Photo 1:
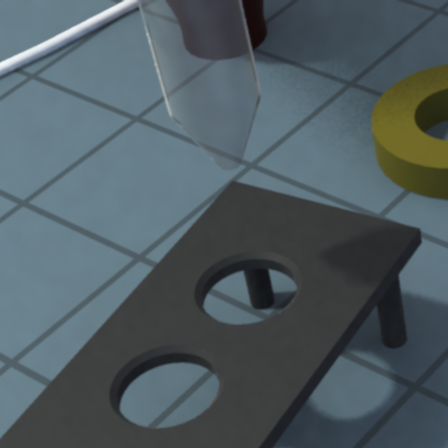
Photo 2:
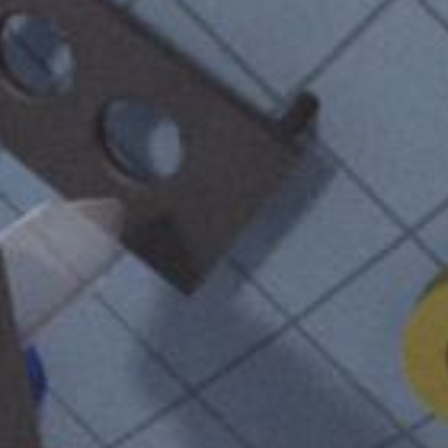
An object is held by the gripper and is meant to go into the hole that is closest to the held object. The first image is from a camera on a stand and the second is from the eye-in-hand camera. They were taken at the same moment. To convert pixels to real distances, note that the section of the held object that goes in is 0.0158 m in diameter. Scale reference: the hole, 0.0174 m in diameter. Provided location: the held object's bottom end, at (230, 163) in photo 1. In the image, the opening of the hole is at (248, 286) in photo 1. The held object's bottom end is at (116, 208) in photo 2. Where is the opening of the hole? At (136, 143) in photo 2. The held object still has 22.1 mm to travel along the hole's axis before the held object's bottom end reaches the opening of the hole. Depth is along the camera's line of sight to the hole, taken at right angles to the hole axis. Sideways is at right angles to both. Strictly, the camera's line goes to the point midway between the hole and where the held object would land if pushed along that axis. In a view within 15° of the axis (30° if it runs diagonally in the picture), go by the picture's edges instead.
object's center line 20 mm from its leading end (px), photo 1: (207, 71)
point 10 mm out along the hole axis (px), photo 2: (110, 166)
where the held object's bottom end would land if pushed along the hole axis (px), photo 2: (174, 153)
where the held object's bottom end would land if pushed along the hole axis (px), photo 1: (251, 258)
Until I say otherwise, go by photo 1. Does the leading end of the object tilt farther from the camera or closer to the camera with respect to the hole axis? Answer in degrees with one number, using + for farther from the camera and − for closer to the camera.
3
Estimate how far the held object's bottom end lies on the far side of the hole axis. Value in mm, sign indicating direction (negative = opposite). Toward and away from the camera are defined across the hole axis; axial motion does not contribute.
7.7
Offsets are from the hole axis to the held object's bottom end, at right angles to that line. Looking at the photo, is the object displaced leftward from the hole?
No
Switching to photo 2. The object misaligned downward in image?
Yes
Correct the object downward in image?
No
